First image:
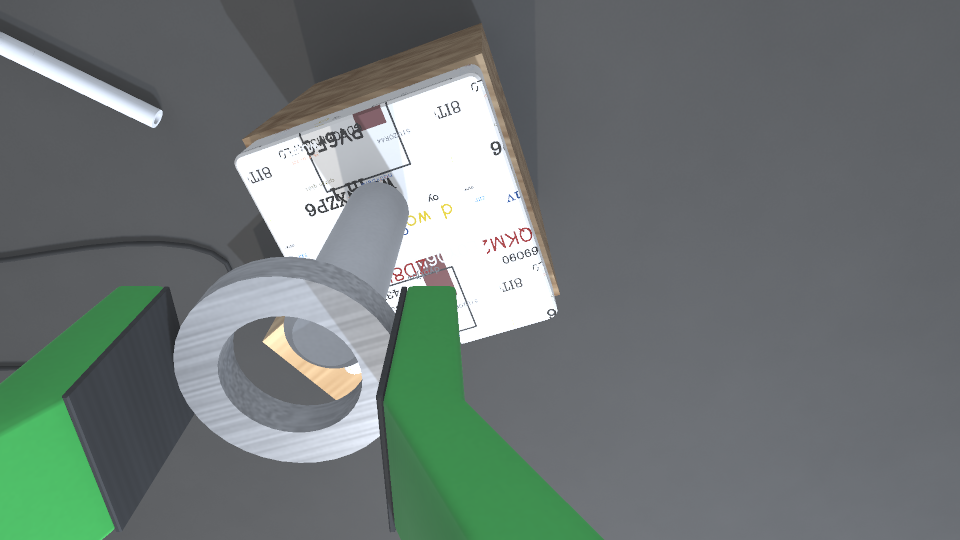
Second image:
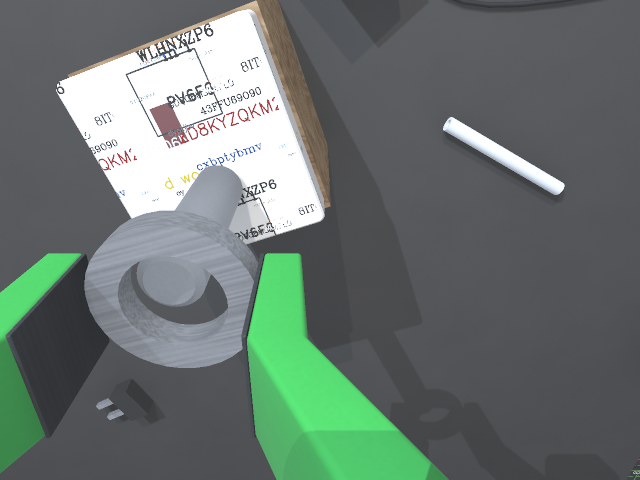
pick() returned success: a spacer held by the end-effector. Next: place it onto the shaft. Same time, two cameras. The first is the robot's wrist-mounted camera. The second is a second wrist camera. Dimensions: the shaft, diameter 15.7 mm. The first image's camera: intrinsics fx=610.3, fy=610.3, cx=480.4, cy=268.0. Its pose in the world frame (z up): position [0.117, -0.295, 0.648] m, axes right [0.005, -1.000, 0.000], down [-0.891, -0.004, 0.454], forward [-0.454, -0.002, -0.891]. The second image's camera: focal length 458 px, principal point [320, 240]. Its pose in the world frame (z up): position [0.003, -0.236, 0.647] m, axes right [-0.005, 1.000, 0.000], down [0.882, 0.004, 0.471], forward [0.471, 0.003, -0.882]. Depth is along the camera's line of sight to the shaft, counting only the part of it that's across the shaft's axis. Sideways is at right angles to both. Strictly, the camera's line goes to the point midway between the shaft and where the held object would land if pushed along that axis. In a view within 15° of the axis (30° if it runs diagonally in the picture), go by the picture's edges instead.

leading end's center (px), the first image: [301, 352]
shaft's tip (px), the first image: [326, 338]
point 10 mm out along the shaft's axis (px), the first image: [312, 373]
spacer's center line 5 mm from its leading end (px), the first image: [293, 369]
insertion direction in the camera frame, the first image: [0.00, -0.45, 0.89]
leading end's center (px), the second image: [182, 284]
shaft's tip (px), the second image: [169, 283]
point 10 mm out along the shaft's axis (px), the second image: [154, 310]
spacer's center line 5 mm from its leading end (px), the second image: [176, 297]
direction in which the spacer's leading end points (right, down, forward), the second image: [0.02, -0.48, 0.88]
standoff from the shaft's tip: 2.2 mm
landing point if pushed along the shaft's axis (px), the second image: [185, 278]
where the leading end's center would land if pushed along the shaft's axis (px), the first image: [304, 344]

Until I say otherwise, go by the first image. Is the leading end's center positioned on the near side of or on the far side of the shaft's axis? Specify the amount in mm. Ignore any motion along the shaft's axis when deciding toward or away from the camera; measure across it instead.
far side, 2.9 mm

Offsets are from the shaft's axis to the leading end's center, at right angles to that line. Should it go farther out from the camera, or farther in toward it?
Farther in toward the camera, 2.9 mm.

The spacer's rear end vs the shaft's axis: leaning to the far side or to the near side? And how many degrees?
near side, 1 deg

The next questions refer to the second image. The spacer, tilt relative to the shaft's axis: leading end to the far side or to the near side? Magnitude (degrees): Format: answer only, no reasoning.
near side, 1 deg
